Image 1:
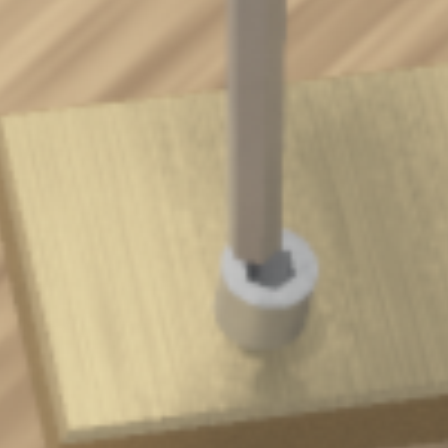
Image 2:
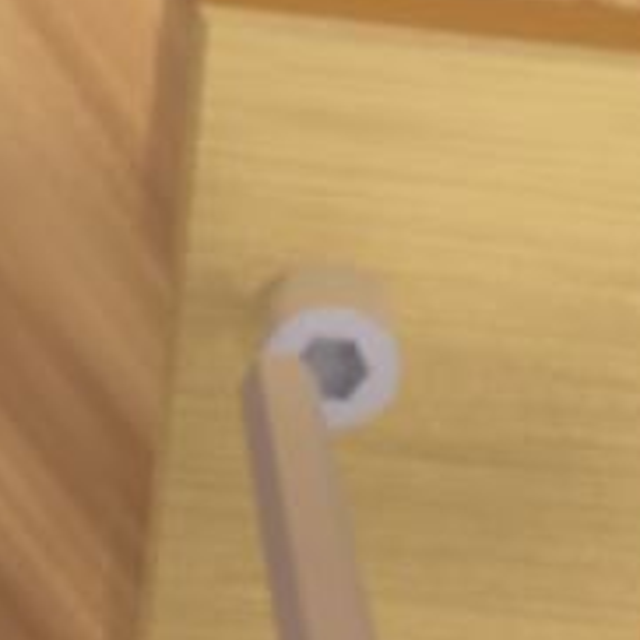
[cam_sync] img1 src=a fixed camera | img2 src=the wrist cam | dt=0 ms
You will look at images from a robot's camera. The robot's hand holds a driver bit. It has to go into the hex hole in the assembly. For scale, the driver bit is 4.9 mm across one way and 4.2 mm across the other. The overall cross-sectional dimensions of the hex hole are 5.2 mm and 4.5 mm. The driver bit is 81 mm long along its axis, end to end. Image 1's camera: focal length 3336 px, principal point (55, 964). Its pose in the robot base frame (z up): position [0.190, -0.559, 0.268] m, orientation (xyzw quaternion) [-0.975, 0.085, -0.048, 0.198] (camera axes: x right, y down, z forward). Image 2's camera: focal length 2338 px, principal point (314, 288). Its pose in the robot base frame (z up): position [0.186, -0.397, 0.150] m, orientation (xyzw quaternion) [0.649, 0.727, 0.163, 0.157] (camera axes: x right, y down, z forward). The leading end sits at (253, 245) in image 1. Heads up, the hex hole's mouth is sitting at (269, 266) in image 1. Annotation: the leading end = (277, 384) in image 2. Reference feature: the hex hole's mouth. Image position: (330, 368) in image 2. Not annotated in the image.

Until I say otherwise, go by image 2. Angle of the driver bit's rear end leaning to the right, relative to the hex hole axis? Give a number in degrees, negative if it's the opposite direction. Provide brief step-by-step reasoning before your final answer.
Leading end at (277, 384)
20 mm back along its center line: (307, 539)
If it were straight, that would be at (266, 565)
The difference has a component of 40.7 px to the right
At about 19.03 px/mm, that's 40.7 / 19.03 = 2.1 mm
Its rear end leans asin(2.1 / 20) = 6° that way, so its leading end points to the left
So: 6
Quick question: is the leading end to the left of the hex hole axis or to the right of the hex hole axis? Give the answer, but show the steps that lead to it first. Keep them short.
Leading end at (277, 384), hex hole at (330, 368)
Gap along the axis ≈ 8.7 mm
Pushed straight in, it lands at (282, 318)
Its miss has a component of 50.8 px to the left
Scale that way ≈ 15.62 px/mm
Offset = 50.8 / 15.62 = 3.3 mm
So: left
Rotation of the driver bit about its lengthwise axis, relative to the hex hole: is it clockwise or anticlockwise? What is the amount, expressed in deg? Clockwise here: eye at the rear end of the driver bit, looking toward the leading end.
6° anticlockwise
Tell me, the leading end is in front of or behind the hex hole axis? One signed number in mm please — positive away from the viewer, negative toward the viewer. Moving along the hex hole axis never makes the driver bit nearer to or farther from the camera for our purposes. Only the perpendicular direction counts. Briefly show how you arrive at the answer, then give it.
Image 2: leading end at (277, 384), hex hole at (330, 368)
Image 1: leading end at (253, 245), hex hole at (269, 266)
Let g be the gap along the axis, d the offset away from image 2's camera, and s the offset to the right in image 2
s ≈ -3.2 mm
In image 2 it looks 1.0 mm out along the axis: 0.47 g + 0.88 d + 0.02 s = 1.0
In image 1 it looks -1.7 mm across the axis (right is positive): 0.9 d - 0.43 s = -1.7
Solving: g = 8.7 mm, d = -3.4 mm
So: -3.4
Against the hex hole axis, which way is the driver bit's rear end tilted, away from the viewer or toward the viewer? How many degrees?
5° toward
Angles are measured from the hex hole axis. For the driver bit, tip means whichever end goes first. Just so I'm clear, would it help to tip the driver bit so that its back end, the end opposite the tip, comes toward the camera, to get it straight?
No
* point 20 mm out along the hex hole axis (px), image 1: (297, 129)
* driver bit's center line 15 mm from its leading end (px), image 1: (255, 127)
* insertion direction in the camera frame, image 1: [-0.06, 0.39, 0.92]
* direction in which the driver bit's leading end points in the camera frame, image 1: [0.05, 0.47, 0.88]
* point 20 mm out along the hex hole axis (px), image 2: (327, 534)
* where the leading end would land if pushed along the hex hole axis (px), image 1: (242, 303)
